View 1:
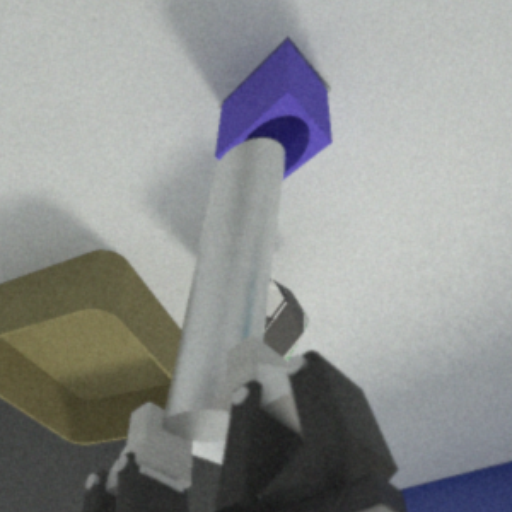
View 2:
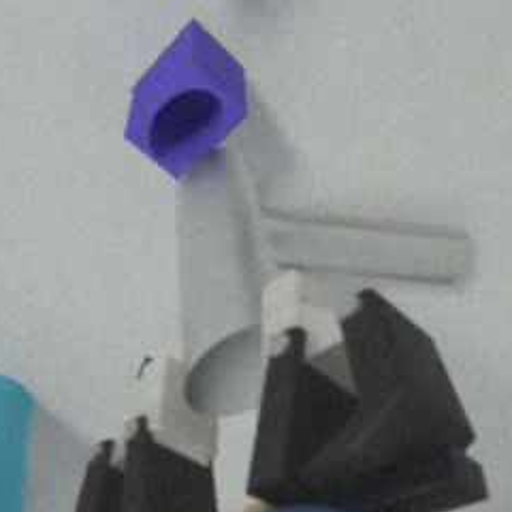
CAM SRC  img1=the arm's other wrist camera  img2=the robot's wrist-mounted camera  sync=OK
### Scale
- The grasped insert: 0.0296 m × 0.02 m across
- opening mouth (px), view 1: [272, 150]
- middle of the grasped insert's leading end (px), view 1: [248, 168]
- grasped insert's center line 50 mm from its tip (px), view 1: [230, 277]
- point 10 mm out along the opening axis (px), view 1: [271, 164]
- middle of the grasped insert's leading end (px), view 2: [210, 183]
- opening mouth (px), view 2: [184, 127]
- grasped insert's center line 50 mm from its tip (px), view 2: [222, 254]
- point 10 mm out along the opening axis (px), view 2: [184, 140]
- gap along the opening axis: 26 mm
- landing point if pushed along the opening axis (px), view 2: [210, 147]
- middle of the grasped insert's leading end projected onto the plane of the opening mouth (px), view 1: [250, 129]
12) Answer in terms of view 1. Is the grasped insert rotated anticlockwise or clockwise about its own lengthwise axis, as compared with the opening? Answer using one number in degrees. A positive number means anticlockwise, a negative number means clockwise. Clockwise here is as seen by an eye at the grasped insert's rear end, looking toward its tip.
0
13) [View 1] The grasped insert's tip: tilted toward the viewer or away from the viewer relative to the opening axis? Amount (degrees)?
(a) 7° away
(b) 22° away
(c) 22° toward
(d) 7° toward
d
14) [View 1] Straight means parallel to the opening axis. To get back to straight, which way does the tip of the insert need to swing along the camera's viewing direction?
Away from the camera
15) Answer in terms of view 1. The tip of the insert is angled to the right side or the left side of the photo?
It is angled to the right side.
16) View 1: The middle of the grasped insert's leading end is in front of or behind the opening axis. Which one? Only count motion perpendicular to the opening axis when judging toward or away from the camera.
in front
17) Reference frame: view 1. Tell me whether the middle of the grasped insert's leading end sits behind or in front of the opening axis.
in front
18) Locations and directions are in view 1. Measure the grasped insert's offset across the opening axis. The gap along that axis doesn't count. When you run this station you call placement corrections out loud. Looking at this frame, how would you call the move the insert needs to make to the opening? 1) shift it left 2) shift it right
2
